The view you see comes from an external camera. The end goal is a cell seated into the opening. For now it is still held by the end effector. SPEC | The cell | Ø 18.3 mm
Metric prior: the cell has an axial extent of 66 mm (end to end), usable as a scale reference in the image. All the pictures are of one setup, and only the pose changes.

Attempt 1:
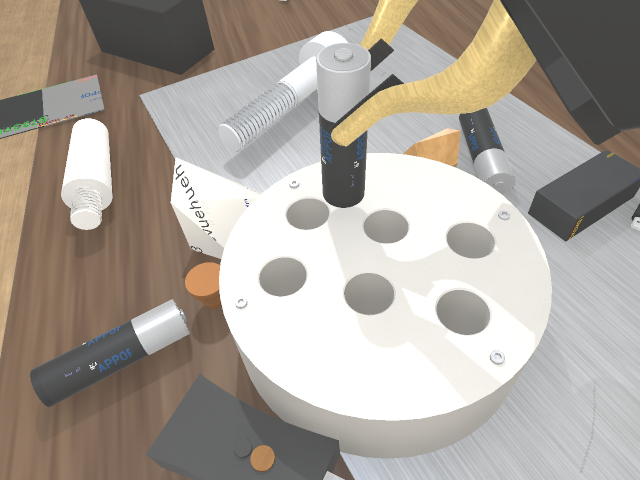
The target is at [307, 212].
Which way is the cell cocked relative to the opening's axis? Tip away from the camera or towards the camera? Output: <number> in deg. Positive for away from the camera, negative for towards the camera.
2
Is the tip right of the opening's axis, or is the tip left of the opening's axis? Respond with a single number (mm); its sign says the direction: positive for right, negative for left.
16.6
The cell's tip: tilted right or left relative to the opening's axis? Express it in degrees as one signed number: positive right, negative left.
-1
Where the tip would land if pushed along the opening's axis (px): [344, 209]

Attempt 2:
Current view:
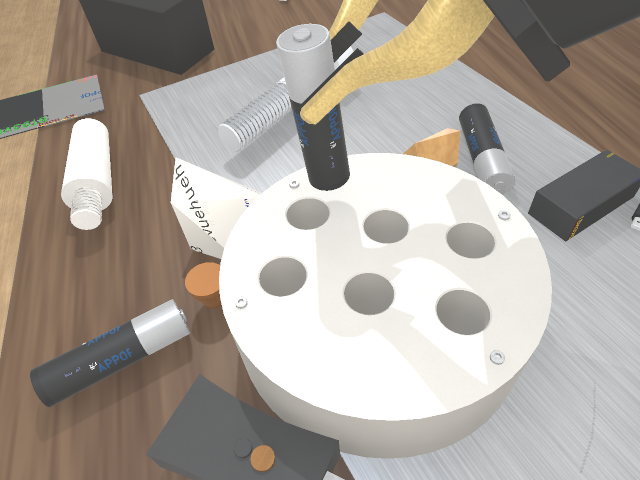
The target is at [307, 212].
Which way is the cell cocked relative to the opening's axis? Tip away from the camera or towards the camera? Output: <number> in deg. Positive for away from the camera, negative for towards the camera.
1
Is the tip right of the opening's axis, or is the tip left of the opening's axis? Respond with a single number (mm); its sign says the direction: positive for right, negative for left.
11.1
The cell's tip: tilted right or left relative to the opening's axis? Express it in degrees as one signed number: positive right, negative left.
5
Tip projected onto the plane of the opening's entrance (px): [330, 199]

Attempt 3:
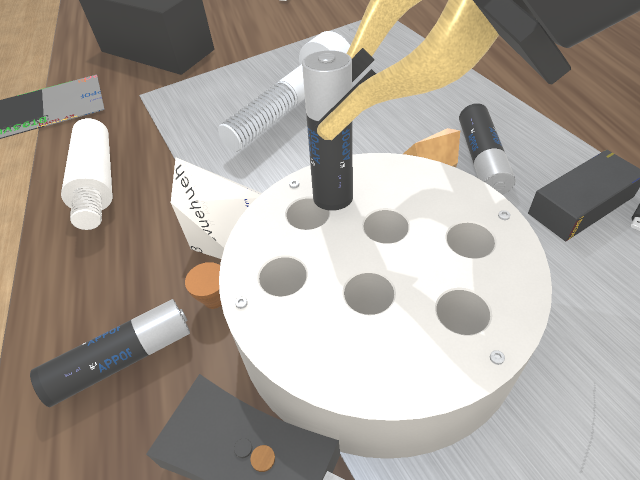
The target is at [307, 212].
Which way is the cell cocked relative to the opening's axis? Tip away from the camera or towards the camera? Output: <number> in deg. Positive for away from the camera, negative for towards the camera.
-6
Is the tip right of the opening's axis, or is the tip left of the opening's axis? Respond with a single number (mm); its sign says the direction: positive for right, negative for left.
12.1
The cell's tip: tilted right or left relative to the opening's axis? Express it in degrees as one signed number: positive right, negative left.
-1
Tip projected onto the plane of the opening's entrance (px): [333, 200]

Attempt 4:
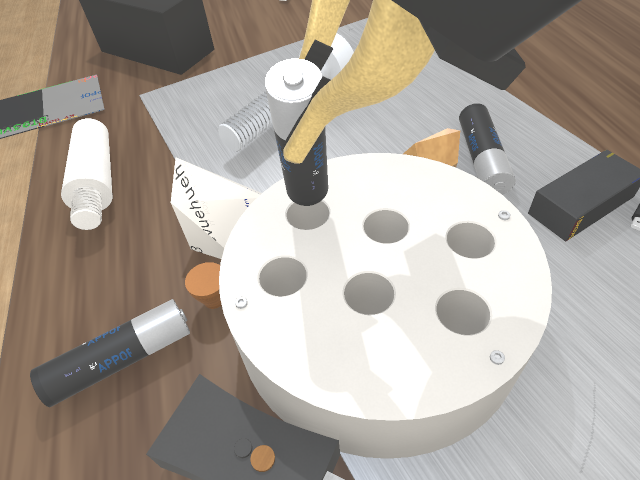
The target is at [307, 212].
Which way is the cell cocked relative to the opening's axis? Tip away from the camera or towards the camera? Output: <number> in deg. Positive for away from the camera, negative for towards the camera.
15
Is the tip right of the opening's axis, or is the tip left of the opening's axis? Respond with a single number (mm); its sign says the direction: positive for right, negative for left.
1.1
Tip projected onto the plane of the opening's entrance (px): [309, 210]

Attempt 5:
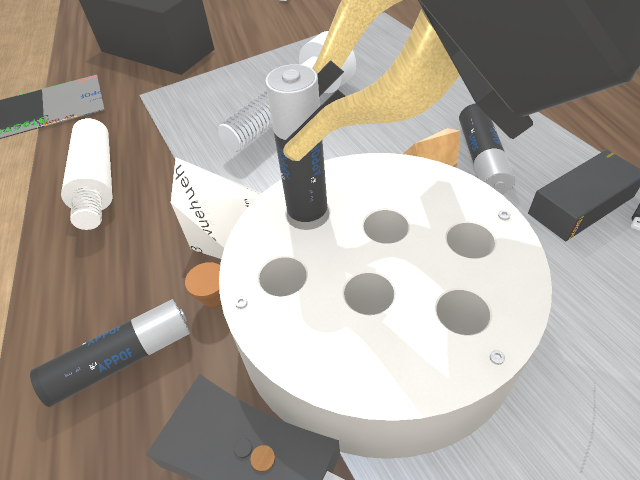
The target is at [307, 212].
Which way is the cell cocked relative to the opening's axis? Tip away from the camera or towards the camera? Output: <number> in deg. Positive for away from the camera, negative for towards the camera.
0
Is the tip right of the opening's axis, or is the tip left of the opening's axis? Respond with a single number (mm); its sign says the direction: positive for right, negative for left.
0.0
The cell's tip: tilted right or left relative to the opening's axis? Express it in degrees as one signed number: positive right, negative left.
0
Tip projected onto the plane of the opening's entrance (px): [307, 212]

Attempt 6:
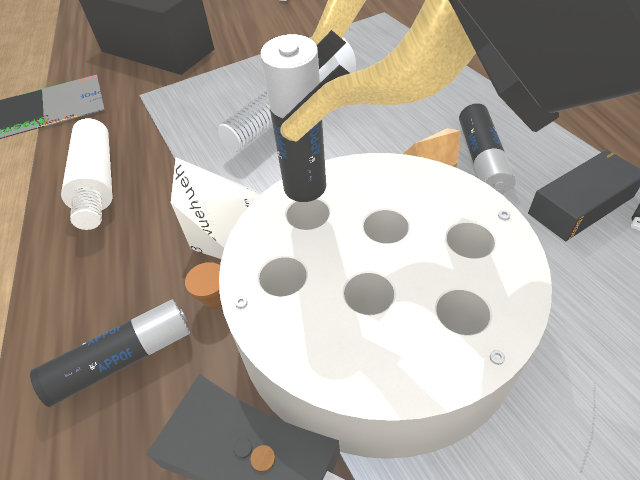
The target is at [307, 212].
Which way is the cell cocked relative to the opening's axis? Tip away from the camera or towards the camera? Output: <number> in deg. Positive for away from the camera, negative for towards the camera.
5
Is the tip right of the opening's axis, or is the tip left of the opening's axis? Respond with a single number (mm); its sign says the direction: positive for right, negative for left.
0.2
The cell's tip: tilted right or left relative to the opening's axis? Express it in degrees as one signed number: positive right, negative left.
0
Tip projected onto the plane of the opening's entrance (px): [308, 213]

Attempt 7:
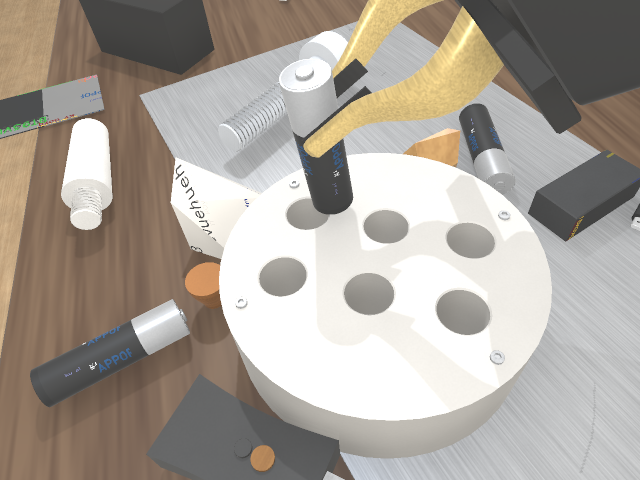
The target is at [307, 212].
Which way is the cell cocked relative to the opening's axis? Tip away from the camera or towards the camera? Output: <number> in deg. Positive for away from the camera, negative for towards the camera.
4
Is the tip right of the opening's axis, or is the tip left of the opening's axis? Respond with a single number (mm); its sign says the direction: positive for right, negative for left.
11.8
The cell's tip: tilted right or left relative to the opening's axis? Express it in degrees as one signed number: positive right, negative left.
6
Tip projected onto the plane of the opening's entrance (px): [333, 209]

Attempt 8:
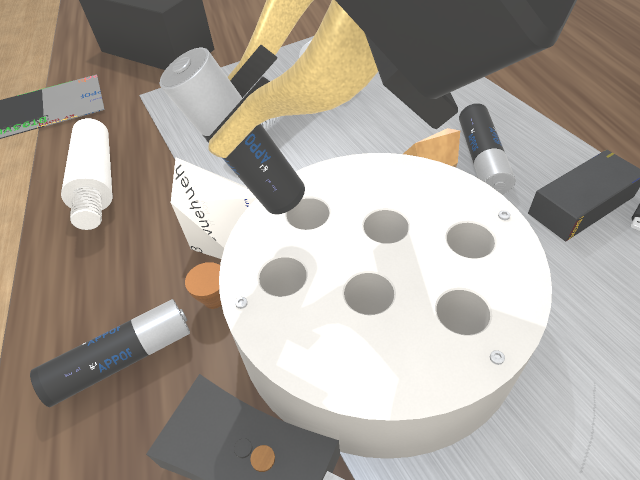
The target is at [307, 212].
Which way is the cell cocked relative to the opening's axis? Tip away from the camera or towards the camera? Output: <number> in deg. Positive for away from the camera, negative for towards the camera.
0
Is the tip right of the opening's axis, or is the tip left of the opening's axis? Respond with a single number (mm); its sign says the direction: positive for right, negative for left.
-8.6
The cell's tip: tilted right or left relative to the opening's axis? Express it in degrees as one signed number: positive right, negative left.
22
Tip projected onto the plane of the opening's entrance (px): [291, 233]
